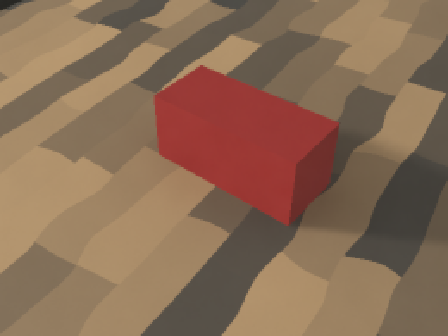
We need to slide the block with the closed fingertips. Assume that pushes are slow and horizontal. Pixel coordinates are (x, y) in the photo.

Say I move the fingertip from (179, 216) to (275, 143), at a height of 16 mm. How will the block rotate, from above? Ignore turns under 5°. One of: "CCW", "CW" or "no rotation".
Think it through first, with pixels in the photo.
In the photo, it goes mostly right.
The center of mass is at (241, 139). Projected to the push's height, it's at (242, 132).
The push's line passes below the center of mass.
Pushing right, below the center of mass, turns it counterclockwise.
Answer: CCW
